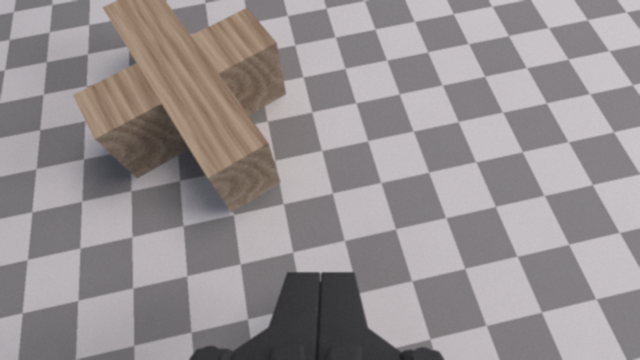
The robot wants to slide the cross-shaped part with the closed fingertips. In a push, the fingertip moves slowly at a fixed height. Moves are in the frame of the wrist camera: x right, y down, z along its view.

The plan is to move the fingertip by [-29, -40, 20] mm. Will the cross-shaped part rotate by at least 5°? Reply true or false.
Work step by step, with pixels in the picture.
The push goes from [321, 288] to [227, 142].
In the picture, it goes mostly up.
The center of mass is at [191, 94]. Projected to the push's height, it's at [183, 80].
The push's line passes through the center of mass.
Pushing up, through the center of mass, slides it with almost no turn.
Answer: false
